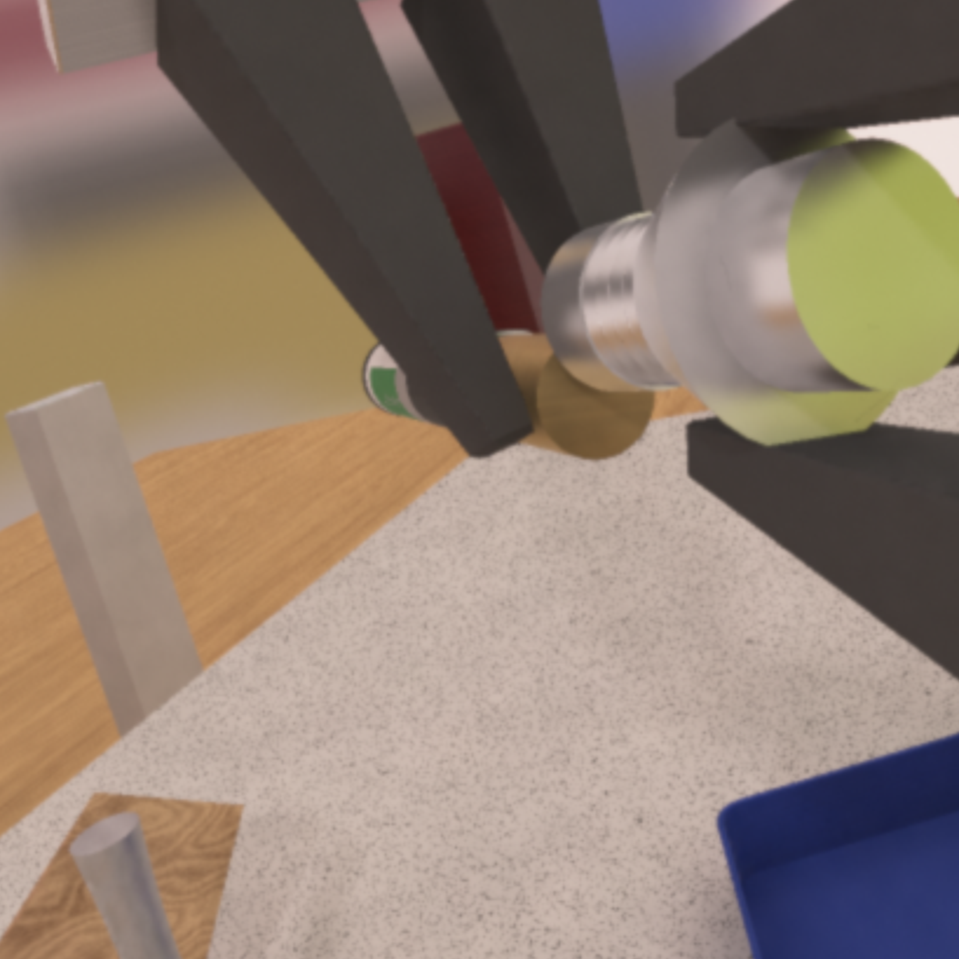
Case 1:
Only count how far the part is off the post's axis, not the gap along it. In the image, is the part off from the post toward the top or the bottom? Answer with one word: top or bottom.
top
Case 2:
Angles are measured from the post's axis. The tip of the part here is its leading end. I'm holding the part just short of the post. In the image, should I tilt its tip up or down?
Up
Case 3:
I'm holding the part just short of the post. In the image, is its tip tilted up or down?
Down
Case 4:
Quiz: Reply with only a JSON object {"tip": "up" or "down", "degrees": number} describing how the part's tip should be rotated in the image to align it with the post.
{"tip": "up", "degrees": 3}
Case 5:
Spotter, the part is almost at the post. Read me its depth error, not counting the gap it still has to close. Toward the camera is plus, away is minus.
-1.5 mm
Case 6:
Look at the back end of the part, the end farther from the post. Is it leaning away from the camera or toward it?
Away
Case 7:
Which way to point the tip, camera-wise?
Away from the camera.
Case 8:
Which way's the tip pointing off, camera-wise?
Toward the camera.
